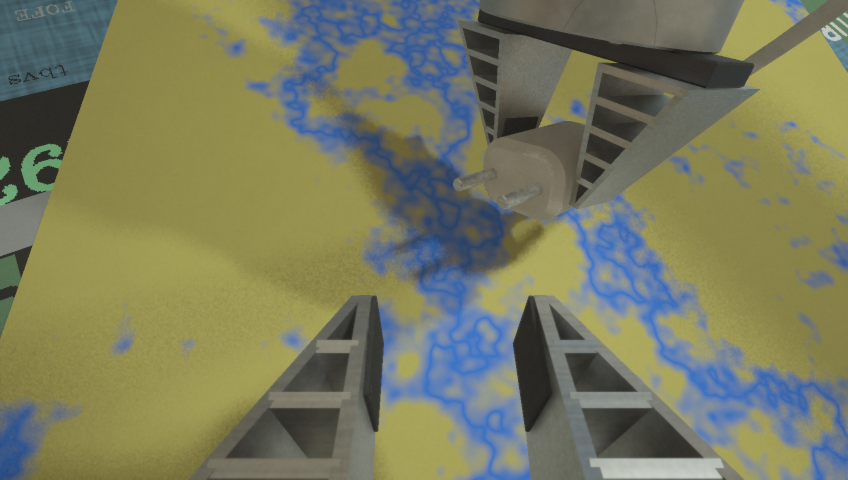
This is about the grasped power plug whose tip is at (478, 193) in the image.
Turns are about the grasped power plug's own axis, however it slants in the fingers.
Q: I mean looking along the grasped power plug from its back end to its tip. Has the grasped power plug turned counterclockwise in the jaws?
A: no
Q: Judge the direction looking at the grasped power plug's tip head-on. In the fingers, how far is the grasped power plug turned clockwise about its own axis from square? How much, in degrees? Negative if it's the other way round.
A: -8
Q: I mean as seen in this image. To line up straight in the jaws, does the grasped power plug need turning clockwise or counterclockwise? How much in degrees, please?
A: 8° clockwise
